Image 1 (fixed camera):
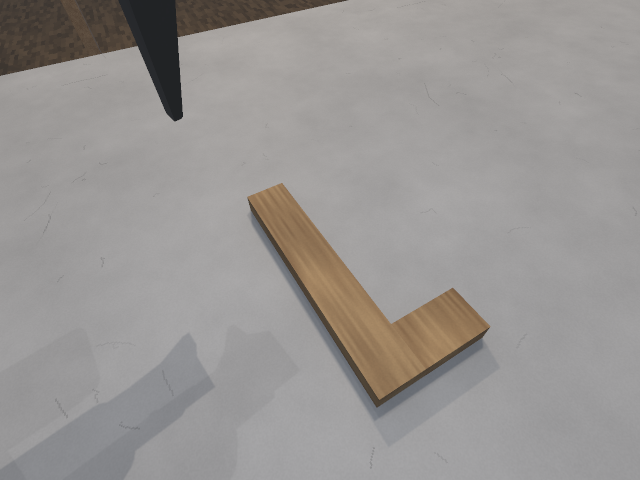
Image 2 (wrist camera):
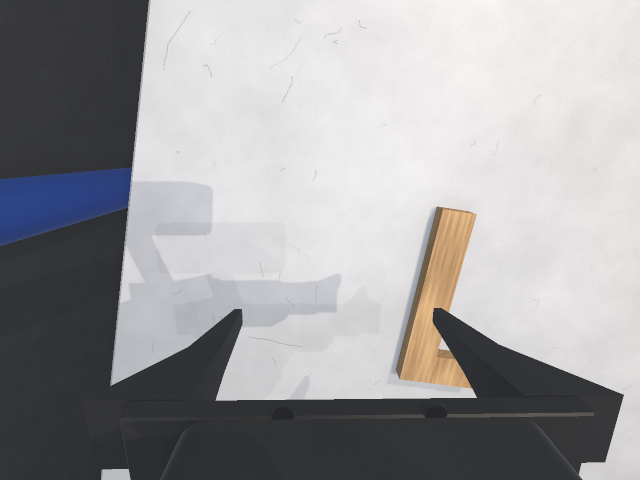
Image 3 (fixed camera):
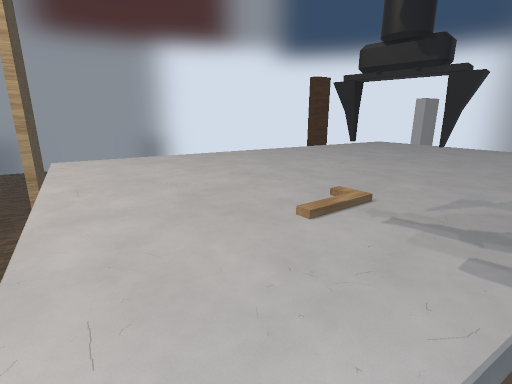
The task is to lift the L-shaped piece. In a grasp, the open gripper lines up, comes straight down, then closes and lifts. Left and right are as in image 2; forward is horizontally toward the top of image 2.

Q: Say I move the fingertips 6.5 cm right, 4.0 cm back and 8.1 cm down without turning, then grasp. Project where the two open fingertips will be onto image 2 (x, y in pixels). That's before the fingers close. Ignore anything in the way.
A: (364, 311) and (480, 311)

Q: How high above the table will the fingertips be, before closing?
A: 0.8 cm

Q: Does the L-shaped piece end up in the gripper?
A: Yes.

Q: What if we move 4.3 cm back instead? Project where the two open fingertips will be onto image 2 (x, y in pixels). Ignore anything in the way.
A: (248, 401) and (424, 399)

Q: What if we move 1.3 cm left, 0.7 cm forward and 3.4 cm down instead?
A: (229, 271) and (386, 270)

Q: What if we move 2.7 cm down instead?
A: (253, 290) and (414, 289)

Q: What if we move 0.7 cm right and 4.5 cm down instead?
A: (272, 277) and (418, 276)
